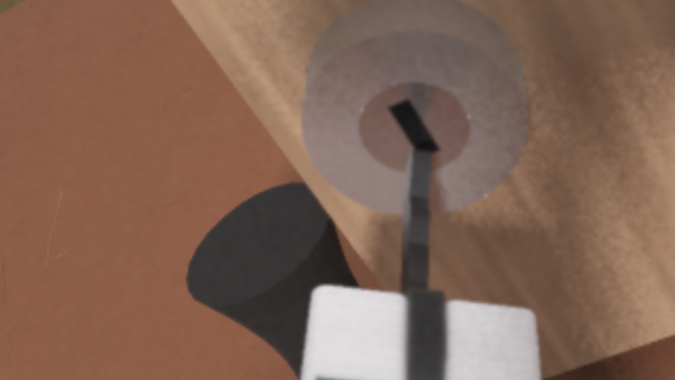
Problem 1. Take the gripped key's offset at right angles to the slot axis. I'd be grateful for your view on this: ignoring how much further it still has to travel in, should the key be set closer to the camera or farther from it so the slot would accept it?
closer
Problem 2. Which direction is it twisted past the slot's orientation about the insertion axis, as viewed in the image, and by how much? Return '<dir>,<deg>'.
clockwise,36
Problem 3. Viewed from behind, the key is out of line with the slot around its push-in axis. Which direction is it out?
Clockwise
